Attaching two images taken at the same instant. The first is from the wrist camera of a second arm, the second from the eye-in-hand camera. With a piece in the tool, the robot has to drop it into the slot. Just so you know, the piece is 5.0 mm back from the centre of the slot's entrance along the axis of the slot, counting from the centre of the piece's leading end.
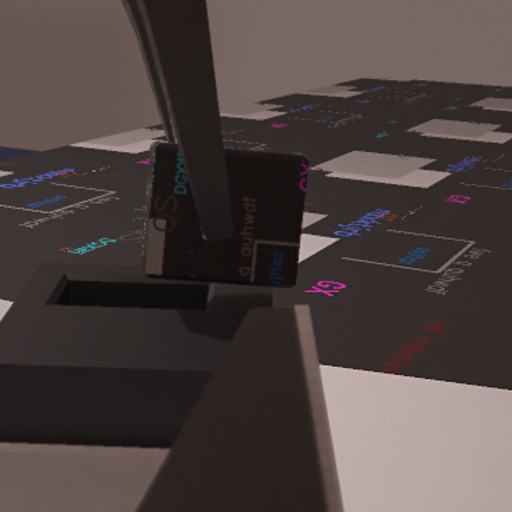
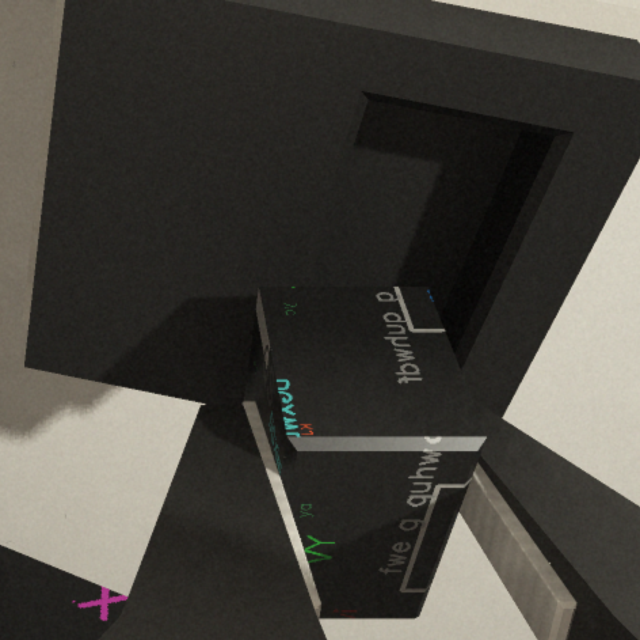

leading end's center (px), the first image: (215, 277)
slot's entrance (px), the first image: (134, 290)
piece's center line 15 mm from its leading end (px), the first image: (222, 196)
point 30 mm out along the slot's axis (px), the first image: (134, 135)
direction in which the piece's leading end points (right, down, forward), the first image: [-0.09, 0.98, 0.17]
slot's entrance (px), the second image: (413, 247)
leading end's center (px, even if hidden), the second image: (321, 378)
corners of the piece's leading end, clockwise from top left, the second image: (265, 288), (414, 288), (370, 455), (242, 455)
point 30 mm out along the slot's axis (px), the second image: (449, 422)
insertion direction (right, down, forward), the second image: [0.15, -0.62, 0.77]
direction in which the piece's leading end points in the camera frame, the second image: [0.00, -0.69, 0.73]
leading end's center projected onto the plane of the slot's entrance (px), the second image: (320, 353)
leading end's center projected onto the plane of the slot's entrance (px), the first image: (214, 302)

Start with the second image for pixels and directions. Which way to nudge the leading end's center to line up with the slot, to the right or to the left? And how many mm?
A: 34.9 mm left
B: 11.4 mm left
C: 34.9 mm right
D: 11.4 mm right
D

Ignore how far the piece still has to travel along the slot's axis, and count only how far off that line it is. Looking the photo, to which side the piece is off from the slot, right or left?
Left

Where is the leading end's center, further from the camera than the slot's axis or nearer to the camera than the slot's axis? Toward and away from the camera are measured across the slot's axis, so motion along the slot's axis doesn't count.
further

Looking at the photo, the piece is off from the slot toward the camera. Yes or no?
No

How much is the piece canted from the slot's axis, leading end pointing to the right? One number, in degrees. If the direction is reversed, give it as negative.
-7

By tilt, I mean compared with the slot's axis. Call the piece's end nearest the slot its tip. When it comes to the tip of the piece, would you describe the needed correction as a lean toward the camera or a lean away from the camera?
Away

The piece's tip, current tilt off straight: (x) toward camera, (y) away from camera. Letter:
x

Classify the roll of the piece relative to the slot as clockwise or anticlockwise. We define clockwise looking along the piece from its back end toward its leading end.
anticlockwise

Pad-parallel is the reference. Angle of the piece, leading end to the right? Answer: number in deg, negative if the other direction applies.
0

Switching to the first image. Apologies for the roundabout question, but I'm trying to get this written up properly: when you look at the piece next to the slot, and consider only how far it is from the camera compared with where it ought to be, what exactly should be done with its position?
Move it farther from the camera
